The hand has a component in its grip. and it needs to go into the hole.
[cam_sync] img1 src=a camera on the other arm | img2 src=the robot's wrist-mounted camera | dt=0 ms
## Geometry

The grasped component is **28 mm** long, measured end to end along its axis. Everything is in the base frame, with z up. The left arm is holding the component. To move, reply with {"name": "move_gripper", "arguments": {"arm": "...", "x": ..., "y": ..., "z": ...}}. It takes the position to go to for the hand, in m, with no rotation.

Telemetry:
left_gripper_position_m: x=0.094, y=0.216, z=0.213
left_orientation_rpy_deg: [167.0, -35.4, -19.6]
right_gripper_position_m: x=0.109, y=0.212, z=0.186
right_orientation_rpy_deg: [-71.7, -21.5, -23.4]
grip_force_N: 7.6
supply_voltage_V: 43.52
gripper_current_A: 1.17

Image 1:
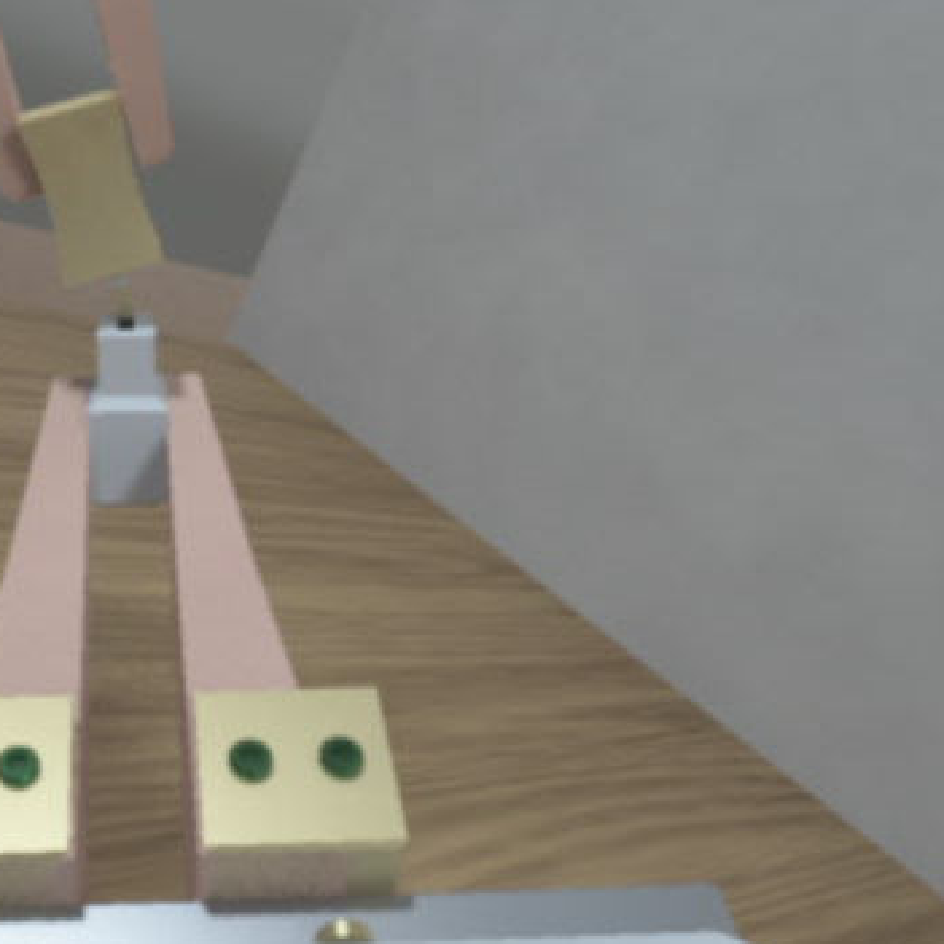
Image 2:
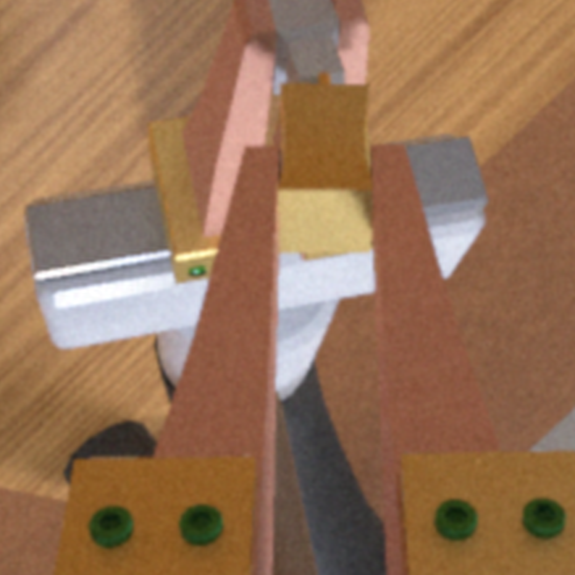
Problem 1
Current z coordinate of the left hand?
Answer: 0.213 m

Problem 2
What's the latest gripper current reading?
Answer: 1.17 A
